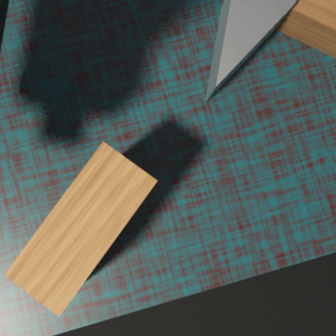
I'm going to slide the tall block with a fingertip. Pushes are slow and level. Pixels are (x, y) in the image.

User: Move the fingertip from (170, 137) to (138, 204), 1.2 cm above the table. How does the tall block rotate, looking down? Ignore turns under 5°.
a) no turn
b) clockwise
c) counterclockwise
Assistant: b
